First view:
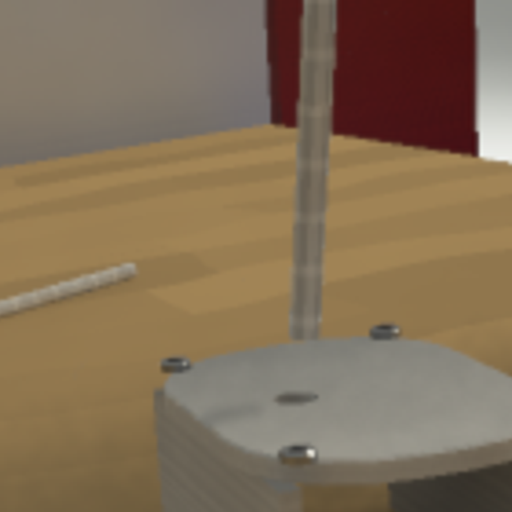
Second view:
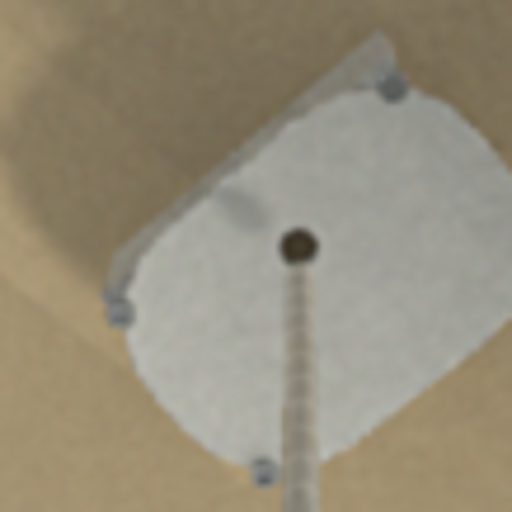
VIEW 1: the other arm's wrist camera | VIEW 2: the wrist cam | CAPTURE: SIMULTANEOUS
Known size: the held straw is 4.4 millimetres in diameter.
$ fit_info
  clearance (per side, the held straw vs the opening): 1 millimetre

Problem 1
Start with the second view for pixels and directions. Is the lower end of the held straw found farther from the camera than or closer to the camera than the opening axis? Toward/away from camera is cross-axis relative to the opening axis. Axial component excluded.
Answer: Farther
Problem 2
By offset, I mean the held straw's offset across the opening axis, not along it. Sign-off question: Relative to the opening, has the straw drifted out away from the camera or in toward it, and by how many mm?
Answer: Out away from the camera, 1.8 mm
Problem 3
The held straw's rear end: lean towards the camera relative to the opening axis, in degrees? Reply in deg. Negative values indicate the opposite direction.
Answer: -5.6
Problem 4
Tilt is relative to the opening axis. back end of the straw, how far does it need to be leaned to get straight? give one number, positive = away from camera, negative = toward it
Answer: -5.6°
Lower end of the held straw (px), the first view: (304,336)
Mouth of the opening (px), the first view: (295,398)
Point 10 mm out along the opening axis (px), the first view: (291,331)
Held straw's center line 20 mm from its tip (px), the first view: (310,198)
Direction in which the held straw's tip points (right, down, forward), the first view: [0.03, 0.93, 0.37]
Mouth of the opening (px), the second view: (298,248)
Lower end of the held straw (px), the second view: (299,276)
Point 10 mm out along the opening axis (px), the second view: (298,266)
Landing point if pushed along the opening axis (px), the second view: (299,260)
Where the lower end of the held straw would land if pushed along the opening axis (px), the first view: (307,398)
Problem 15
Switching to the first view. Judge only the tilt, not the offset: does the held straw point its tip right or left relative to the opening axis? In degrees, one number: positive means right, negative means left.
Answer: -5.3
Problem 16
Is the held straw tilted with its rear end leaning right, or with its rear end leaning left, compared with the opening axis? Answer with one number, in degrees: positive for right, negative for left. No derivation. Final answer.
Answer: 5.3
